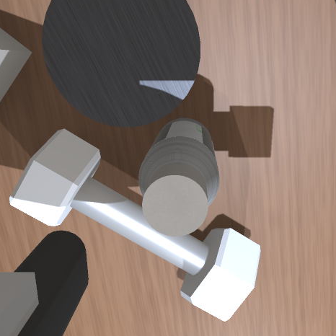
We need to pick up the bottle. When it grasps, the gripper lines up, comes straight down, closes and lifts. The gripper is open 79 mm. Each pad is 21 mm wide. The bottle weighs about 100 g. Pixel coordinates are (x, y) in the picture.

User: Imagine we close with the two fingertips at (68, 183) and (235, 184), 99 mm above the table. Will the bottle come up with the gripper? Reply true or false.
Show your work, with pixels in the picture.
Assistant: Way in: clear.
The fingers overlap it by 20 mm from their tips.
Width at the pads: 31 mm
Once gripped, the pads press on it about 15° from head-on.
Weight: about 100 g
Center of mass: (181, 164), 3 mm horizontally from the middle of where it's gripped
The pads can hold that.
Answer: true
